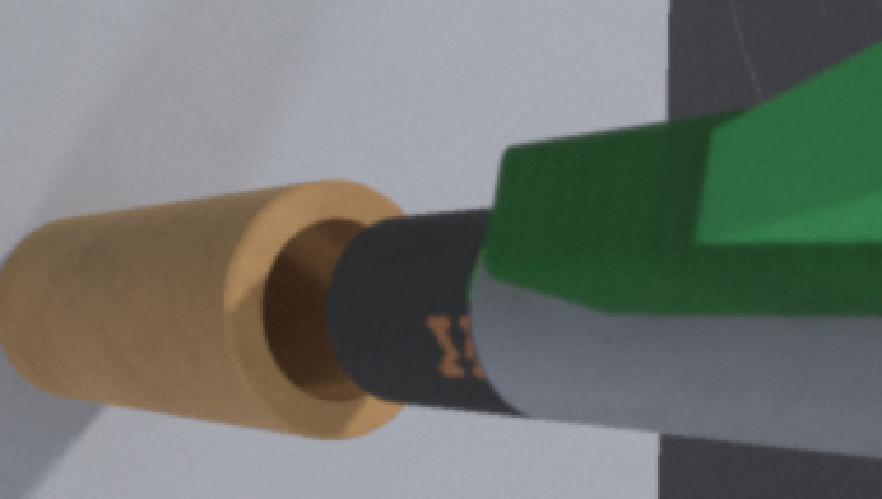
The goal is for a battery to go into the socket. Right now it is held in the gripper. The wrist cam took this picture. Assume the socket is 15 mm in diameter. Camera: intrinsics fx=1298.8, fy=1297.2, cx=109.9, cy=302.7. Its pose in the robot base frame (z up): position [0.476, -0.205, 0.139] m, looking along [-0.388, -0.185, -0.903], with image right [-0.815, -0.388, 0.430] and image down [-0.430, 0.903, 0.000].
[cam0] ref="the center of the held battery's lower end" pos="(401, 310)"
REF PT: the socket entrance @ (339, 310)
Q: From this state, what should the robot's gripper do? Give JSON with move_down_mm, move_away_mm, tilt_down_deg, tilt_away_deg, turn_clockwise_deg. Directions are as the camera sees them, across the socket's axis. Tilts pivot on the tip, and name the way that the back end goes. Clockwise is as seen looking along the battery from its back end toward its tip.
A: {"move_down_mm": 0.0, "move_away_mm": -0.1, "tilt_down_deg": 0, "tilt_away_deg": 0, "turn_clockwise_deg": 0}
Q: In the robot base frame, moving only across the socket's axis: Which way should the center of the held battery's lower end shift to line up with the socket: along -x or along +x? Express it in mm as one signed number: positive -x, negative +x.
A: 0
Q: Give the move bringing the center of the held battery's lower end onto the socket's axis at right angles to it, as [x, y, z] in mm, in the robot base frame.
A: [0.1, 0.1, 0.0]
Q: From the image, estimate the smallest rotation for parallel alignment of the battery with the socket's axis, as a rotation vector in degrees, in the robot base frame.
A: [0, 0, 0]
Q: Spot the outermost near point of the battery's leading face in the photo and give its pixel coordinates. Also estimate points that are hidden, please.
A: (323, 309)
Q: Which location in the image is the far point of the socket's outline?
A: (413, 310)
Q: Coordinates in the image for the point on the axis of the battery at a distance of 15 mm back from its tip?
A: (545, 311)
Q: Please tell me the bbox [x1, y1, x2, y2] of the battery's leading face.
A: [323, 216, 474, 403]
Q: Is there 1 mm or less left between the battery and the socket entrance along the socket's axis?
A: No
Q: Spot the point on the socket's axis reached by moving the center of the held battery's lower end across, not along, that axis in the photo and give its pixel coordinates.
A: (399, 310)
